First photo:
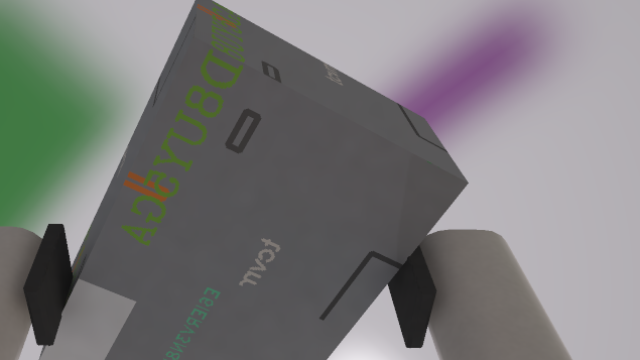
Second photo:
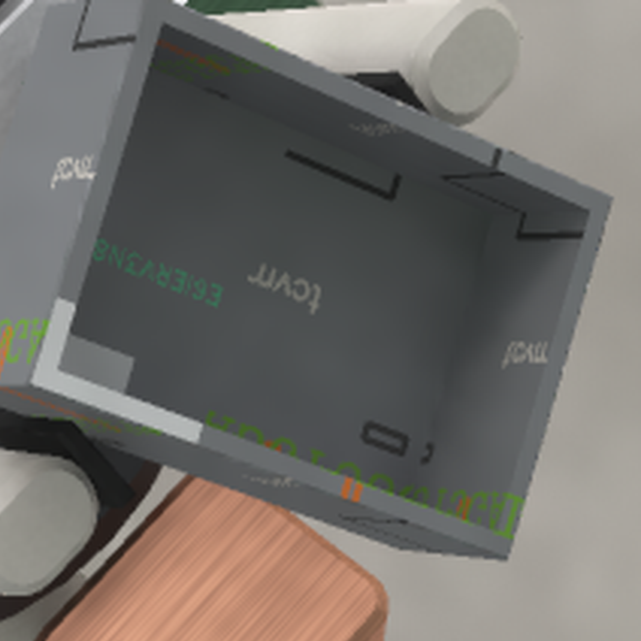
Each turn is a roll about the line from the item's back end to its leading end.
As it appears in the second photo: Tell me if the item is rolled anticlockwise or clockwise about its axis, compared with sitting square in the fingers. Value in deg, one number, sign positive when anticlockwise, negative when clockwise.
27
